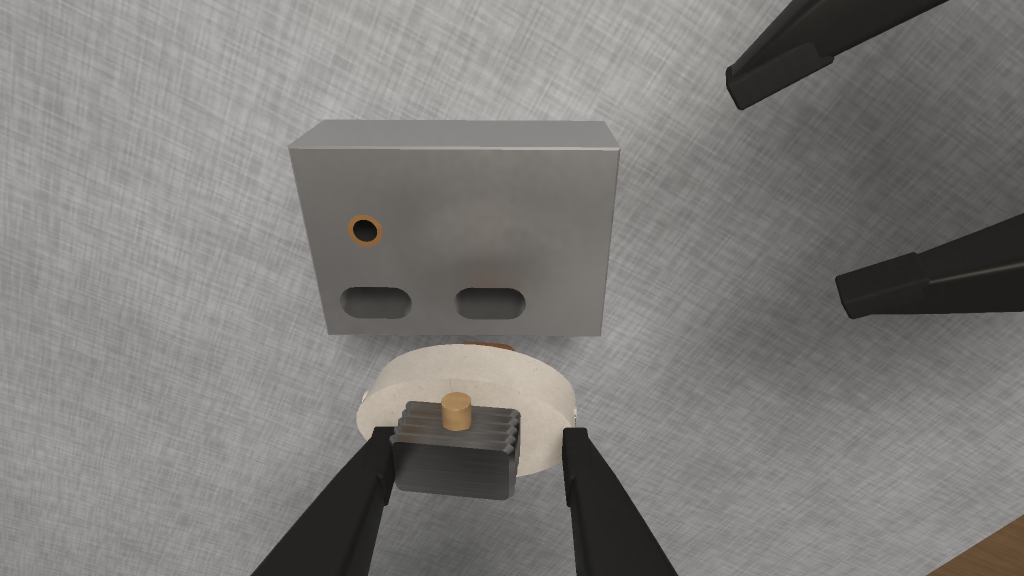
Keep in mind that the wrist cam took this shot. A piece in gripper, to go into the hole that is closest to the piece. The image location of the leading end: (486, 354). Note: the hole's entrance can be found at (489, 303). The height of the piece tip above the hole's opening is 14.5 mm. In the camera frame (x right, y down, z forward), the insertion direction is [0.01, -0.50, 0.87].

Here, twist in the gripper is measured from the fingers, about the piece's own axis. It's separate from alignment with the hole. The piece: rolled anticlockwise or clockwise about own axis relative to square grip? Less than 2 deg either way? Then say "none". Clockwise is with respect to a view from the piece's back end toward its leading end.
none

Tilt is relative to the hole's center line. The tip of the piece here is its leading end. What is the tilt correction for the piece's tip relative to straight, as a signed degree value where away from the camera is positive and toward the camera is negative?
-5°

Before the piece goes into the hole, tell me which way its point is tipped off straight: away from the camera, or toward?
Away

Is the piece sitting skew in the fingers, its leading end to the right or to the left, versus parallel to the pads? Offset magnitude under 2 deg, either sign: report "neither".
right

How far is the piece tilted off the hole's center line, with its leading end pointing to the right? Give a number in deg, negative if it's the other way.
7

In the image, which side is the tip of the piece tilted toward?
Right

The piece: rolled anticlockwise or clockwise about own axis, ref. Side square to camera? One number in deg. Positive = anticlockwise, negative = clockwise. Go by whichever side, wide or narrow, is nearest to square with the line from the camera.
15

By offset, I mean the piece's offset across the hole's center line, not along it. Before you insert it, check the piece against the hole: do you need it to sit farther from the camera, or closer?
Closer

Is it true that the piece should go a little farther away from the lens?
No
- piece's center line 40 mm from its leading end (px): (458, 448)
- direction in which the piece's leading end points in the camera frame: [0.11, -0.41, 0.91]
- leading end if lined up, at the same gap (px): (487, 330)
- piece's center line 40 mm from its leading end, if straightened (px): (477, 462)
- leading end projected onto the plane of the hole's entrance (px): (489, 326)
